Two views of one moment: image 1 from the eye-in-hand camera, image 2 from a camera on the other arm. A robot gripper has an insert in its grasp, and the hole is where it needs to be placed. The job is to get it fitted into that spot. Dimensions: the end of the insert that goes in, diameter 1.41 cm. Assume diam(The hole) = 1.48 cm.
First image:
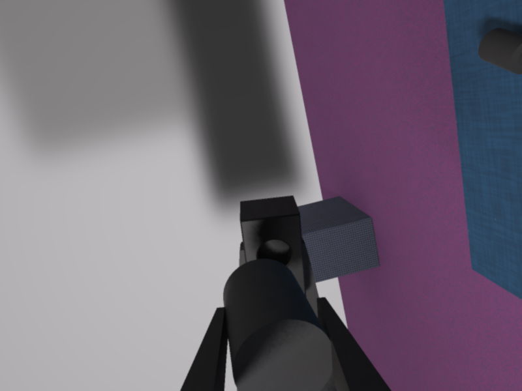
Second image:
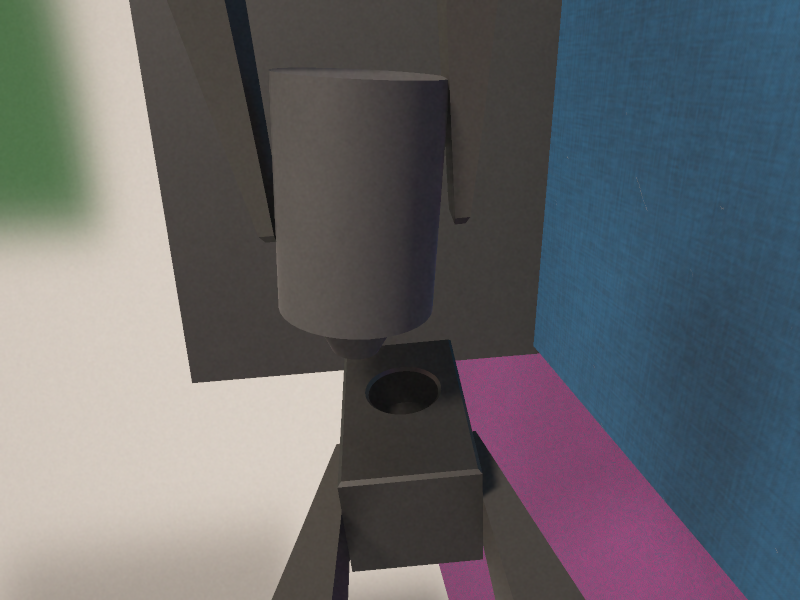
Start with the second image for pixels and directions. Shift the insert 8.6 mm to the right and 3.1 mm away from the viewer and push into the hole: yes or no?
No. Swing the insert's back end 7 degrees to the left and 4 degrees toward the viewer, pivoting on its tip. Then make that move, and guide it straight in.
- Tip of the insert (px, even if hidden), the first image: (257, 282)
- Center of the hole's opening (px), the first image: (274, 255)
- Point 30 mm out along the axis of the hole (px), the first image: (281, 296)
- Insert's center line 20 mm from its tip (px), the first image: (265, 308)
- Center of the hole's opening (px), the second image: (403, 389)
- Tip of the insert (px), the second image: (355, 347)
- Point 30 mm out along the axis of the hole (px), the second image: (391, 261)
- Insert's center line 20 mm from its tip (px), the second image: (357, 250)
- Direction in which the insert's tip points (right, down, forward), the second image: [-0.05, 0.91, 0.41]
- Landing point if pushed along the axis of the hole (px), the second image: (363, 403)
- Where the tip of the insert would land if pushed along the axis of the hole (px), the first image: (256, 265)
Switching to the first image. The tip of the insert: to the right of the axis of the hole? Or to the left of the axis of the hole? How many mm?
Left, 8.5 mm
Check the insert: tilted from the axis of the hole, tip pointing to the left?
Yes
